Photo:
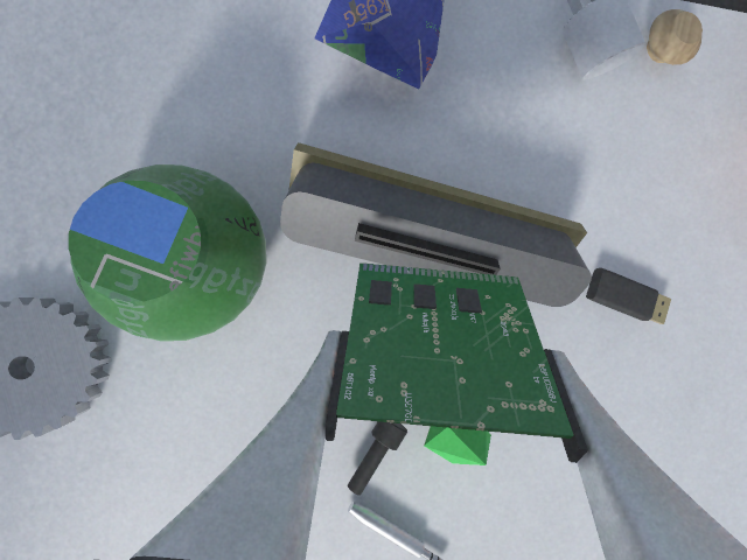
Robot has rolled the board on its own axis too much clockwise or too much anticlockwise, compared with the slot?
anticlockwise

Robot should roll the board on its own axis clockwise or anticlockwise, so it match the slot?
clockwise

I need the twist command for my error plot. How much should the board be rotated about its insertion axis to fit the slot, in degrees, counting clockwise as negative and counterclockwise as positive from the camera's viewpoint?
-11°

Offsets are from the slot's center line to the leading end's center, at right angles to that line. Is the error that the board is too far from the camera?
No

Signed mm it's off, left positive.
-3.2 mm

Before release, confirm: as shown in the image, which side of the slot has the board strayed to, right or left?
Right

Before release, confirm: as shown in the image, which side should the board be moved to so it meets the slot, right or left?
Left
